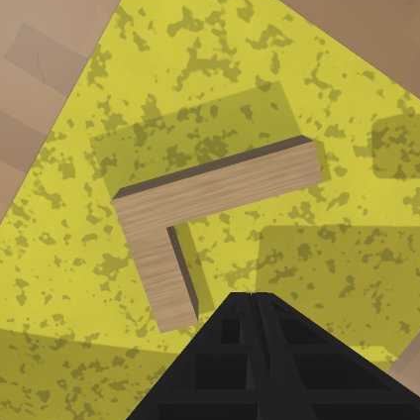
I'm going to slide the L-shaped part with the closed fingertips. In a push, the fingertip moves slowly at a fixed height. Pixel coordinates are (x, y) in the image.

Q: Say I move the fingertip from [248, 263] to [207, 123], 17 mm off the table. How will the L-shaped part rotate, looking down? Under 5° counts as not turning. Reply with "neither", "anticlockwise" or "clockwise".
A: anticlockwise
